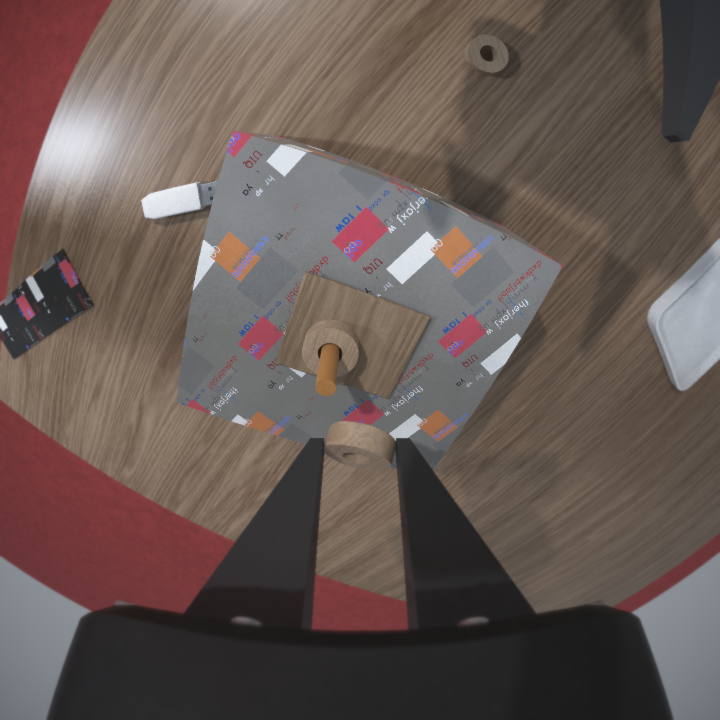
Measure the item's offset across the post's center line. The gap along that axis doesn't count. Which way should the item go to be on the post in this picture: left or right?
left
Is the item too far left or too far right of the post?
right
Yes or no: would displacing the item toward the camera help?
Yes
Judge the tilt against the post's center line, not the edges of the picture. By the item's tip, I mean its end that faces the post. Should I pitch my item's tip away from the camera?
Yes.
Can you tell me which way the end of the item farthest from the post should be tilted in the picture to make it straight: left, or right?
Right
